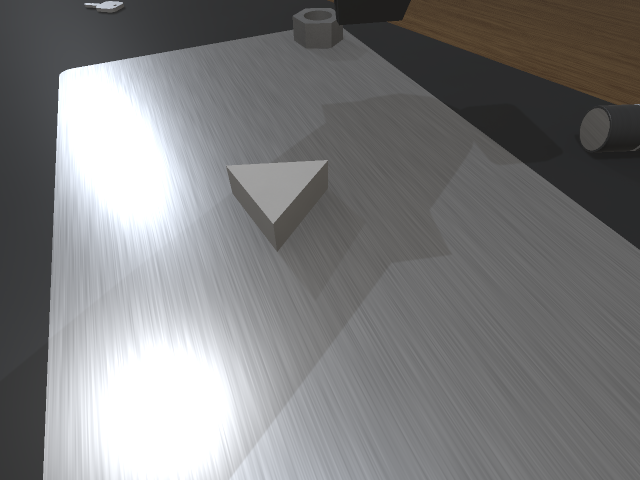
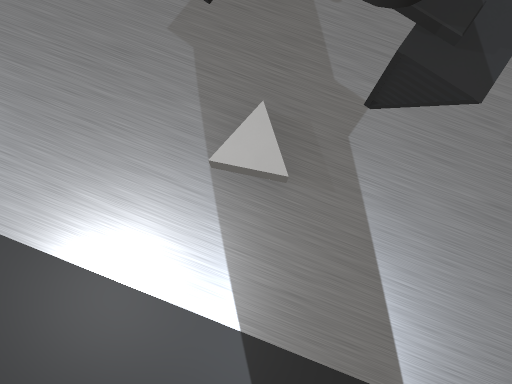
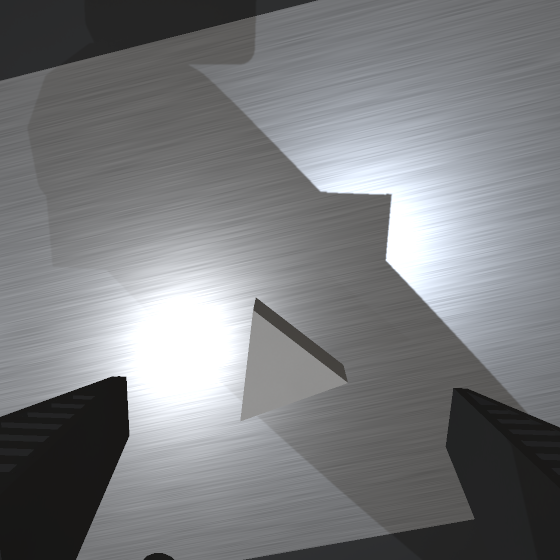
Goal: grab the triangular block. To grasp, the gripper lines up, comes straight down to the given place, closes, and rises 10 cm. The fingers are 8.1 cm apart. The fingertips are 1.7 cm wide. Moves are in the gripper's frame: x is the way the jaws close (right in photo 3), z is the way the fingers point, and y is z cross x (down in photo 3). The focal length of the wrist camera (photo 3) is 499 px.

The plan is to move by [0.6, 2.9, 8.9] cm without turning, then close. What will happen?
It's held firmly, and lifts cleanly.

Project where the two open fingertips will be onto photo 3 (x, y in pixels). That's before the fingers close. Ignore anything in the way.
[207, 366] and [392, 372]

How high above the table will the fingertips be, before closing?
1.3 cm

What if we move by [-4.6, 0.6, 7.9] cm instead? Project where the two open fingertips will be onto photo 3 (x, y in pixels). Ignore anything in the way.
[77, 320] and [275, 326]

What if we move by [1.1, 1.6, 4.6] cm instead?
[201, 382] and [433, 390]

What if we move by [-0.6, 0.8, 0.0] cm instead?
[105, 433] and [421, 444]

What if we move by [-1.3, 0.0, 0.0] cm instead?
[79, 403] and [399, 415]

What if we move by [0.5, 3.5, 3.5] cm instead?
[179, 449] and [418, 457]

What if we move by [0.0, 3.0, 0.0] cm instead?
[133, 508] and [436, 519]
